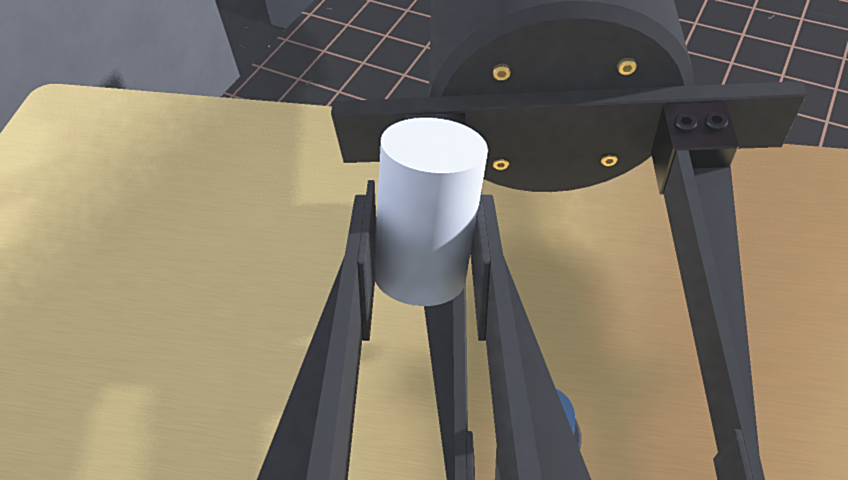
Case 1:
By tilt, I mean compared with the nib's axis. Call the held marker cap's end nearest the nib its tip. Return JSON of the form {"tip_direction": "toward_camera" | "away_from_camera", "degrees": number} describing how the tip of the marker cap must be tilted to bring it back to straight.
{"tip_direction": "away_from_camera", "degrees": 15}
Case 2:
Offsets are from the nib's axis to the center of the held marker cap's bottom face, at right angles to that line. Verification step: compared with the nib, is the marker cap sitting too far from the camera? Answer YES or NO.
YES
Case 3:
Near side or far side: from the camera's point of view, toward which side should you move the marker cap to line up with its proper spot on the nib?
Near side
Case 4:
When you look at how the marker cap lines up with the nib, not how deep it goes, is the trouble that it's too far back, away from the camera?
Yes
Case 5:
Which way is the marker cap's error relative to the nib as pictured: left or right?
Left
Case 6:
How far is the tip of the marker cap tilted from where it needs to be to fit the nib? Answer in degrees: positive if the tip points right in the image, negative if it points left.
-8°
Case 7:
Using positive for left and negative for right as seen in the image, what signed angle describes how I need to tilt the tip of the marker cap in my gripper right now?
-8°
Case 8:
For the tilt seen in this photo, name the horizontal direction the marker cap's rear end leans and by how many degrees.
Right, 8°
